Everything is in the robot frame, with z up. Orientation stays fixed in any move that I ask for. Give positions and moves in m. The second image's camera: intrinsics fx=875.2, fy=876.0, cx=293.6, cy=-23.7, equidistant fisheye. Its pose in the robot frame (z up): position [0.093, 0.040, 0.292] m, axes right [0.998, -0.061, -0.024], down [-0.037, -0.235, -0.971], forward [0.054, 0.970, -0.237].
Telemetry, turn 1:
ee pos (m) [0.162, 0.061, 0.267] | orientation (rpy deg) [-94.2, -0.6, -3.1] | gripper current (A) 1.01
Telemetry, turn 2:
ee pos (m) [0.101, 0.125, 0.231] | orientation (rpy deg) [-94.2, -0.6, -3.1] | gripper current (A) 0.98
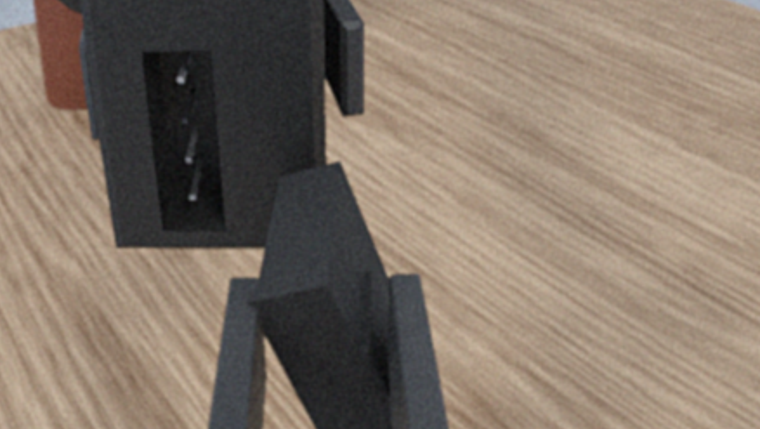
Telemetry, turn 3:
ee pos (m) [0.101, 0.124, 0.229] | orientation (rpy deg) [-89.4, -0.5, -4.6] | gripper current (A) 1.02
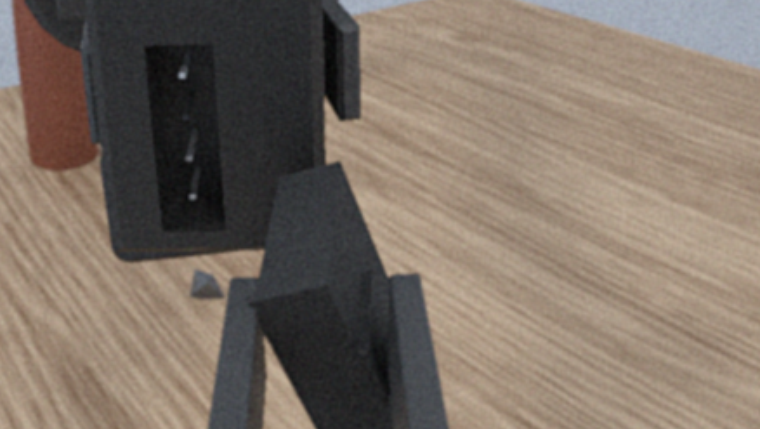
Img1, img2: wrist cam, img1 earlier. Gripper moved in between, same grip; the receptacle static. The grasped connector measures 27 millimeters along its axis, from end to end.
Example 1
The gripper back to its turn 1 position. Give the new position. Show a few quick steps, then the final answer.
Now at [0.101, 0.124, 0.229]
Move by [0.061, -0.063, 0.038]
x: 0.101 + 0.061 = 0.162
y: 0.124 - 0.063 = 0.061
z: 0.229 + 0.038 = 0.267
Answer: [0.162, 0.061, 0.267]
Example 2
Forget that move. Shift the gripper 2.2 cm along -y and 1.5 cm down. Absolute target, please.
[0.101, 0.102, 0.214]
